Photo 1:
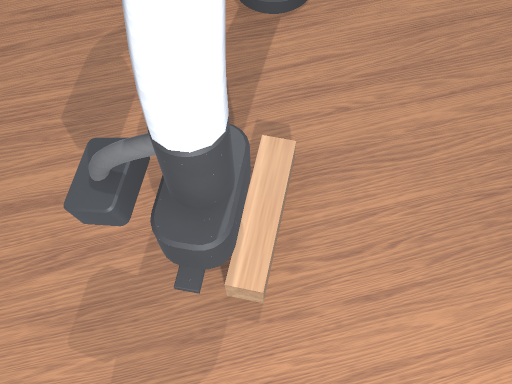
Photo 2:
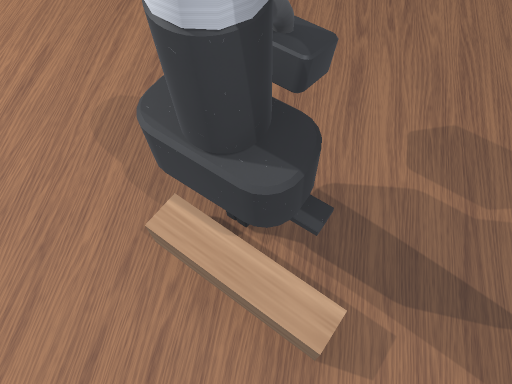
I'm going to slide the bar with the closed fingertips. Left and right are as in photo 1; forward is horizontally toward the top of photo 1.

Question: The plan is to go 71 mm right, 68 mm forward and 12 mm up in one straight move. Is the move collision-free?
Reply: No
